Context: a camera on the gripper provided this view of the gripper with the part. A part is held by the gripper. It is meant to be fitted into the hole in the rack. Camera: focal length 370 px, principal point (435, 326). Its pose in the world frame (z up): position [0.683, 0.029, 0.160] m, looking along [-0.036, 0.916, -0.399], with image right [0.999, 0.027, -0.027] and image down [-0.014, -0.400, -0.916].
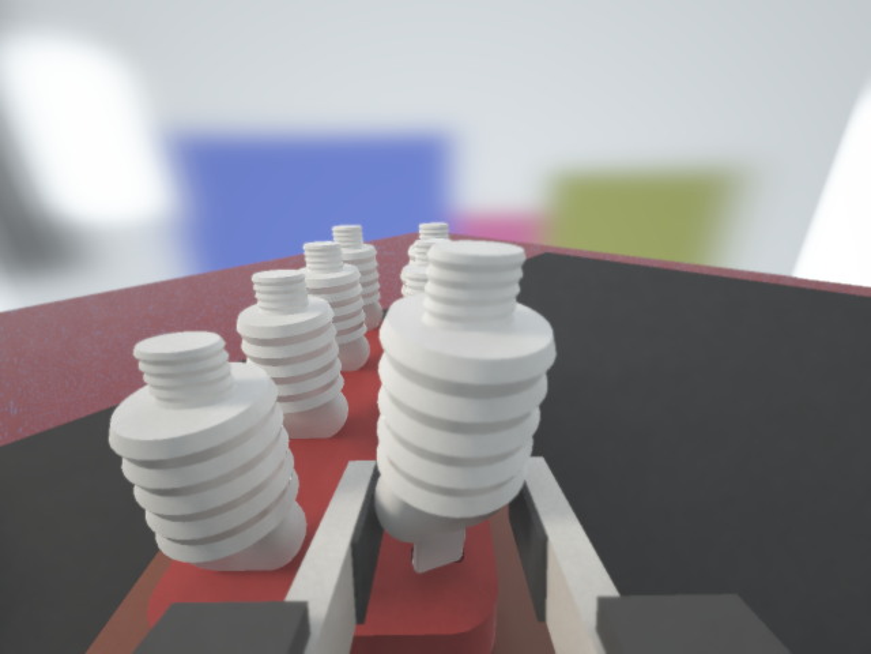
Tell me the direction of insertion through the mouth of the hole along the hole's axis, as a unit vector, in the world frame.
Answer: [0.00, 0.00, -1.00]

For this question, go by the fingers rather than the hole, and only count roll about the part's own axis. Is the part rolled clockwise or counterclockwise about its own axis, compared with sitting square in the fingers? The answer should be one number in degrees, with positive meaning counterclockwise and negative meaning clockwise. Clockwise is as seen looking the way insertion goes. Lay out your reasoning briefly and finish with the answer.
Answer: Across its tip, its midline runs from (414, 567) to (458, 553)
Square in the fingers, that would run from (413, 559) to (460, 561)
So it's rolled about 21° counterclockwise
Answer: 21

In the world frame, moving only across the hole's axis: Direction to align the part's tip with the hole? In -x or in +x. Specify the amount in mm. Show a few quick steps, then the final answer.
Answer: Move right ≈ 0.1 mm, along [1.00, 0.06, 0.00]
Move away from the camera ≈ 4.3 mm, along [-0.06, 1.00, 0.00]
x: 0.1 × 1.0 + 4.3 × -0.06 = -0.2 mm
Answer: 0.2 mm -x

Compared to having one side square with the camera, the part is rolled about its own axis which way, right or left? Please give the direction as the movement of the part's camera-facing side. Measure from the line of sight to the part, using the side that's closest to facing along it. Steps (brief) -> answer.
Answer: Across its tip, its midline runs from (414, 567) to (458, 553)
Square to the camera, that would run from (413, 556) to (460, 564)
So it's rolled about 29° right
Answer: right

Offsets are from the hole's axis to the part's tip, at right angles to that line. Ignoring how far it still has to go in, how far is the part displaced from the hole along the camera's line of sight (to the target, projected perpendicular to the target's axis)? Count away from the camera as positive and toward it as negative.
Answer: -4.3 mm

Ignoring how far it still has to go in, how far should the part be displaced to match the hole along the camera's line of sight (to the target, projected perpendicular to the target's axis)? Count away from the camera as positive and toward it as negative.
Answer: +4.3 mm

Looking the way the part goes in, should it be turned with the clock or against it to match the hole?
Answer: With it

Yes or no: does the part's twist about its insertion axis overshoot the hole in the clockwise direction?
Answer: No

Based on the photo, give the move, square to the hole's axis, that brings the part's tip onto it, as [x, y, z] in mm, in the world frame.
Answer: [-0.2, 4.3, 0.0]

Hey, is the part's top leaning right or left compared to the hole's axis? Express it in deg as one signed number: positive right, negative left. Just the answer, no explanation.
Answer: 6

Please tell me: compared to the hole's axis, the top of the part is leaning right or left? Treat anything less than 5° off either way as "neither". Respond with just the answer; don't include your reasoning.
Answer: right

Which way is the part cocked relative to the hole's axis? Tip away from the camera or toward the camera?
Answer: away

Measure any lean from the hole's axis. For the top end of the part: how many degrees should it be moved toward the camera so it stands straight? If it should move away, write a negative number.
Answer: -2°
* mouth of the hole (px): (437, 553)
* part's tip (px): (437, 560)
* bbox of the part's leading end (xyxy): [413, 549, 460, 572]
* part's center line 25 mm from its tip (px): (447, 484)
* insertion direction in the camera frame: [0.03, 0.92, 0.40]
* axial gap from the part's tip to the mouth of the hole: 3.6 mm
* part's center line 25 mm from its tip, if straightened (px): (434, 482)
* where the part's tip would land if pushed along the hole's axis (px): (437, 570)
